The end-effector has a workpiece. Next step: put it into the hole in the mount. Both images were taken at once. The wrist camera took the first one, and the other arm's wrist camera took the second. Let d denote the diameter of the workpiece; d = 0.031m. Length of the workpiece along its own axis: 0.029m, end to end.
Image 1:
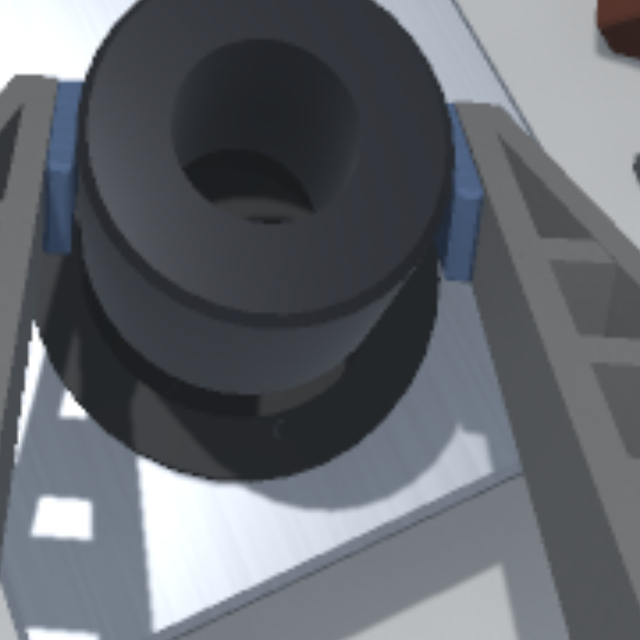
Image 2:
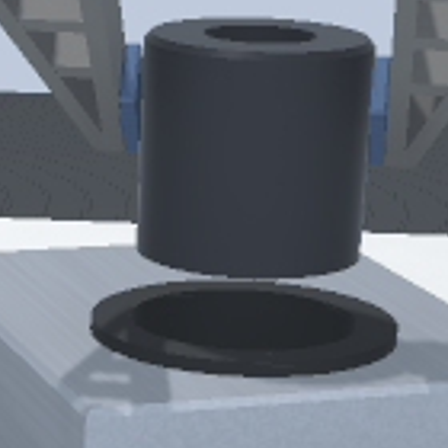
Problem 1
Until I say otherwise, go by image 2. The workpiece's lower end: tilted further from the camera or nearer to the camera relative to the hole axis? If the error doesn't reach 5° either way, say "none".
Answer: none
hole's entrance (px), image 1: x=231, y=251
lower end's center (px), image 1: x=238, y=225
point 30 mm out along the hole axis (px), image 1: x=255, y=162
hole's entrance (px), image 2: x=244, y=318
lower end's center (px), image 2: x=247, y=251
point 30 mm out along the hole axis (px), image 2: x=256, y=102
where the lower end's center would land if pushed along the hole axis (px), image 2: x=244, y=318
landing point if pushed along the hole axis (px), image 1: x=231, y=250
